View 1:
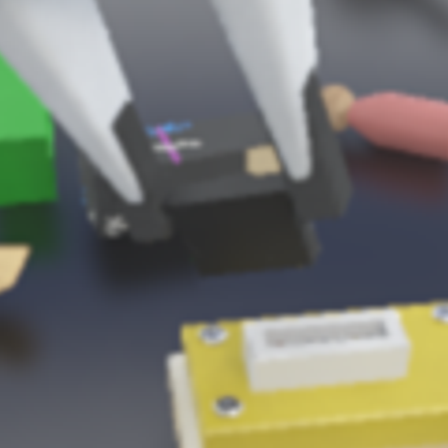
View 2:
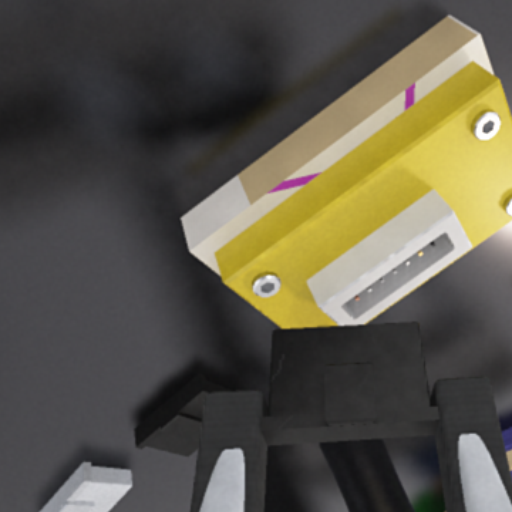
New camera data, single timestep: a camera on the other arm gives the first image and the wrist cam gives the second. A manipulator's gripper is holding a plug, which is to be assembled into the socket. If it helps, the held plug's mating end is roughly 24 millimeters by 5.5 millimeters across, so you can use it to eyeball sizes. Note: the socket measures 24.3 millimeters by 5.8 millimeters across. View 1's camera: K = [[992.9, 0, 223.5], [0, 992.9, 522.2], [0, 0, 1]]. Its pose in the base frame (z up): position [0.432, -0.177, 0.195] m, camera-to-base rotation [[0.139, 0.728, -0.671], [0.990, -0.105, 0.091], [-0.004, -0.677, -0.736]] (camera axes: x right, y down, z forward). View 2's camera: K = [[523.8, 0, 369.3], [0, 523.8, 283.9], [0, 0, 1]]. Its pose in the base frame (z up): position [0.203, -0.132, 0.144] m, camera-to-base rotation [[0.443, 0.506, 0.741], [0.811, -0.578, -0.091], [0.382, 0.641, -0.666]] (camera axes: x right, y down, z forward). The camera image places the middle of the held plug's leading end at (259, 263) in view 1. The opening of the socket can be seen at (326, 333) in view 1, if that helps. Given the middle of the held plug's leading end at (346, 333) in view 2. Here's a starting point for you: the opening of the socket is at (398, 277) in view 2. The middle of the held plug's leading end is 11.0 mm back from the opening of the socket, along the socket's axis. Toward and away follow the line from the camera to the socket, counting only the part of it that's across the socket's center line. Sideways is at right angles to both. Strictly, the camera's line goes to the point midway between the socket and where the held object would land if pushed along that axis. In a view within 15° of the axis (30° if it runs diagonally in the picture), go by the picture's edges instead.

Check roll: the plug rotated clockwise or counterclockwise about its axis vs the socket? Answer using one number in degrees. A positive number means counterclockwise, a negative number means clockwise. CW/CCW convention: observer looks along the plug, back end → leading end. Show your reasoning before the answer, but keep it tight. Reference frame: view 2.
Across its leading end, its midline runs from (274, 336) to (417, 329)
Matched to the socket, that would run from (285, 352) to (412, 311)
So it's rolled about 27° clockwise
So: -27
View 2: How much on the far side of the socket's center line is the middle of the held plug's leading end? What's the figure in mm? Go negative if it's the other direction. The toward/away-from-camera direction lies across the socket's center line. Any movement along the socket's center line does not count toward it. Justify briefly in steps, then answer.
View 2: leading end at (346, 333), socket at (398, 277)
View 1: leading end at (259, 263), socket at (326, 333)
Let g be the gap along the axis, d the offset away from view 2's camera, and s the offset to the right in view 2
s ≈ -13.0 mm
In view 2 it looks 3.0 mm out along the axis: 0.76 g + 0.65 d + 0.06 s = 3.0
In view 1 it looks 12.1 mm out along the axis: 0.81 g - 0.59 d + 0.07 s = 12.1
Solving: g = 11.0 mm, d = -7.0 mm
So: -7.0
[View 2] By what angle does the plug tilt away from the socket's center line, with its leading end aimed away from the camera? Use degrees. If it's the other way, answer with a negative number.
-2
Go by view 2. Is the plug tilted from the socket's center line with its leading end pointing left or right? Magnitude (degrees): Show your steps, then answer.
Leading end at (346, 333)
10 mm back along its center line: (349, 388)
If it were straight, that would be at (369, 378)
The difference has a component of 22.6 px left
At about 6.47 px/mm, that's 22.6 / 6.47 = 3.5 mm
Its back end leans asin(3.5 / 10) = 20° that way, so its leading end points right
So: right, 20°
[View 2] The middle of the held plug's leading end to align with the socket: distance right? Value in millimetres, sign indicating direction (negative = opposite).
+13.0
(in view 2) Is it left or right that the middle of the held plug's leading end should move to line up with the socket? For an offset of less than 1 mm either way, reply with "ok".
right
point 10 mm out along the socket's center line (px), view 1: (330, 289)
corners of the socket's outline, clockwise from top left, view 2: (339, 306), (445, 231), (456, 248), (354, 320)
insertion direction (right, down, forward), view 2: [-0.38, -0.64, 0.67]
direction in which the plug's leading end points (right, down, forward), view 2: [-0.07, -0.80, 0.60]
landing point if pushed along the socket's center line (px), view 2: (325, 290)
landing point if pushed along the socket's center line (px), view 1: (258, 311)
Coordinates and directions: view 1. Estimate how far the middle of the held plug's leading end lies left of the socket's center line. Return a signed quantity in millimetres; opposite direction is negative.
+13.6
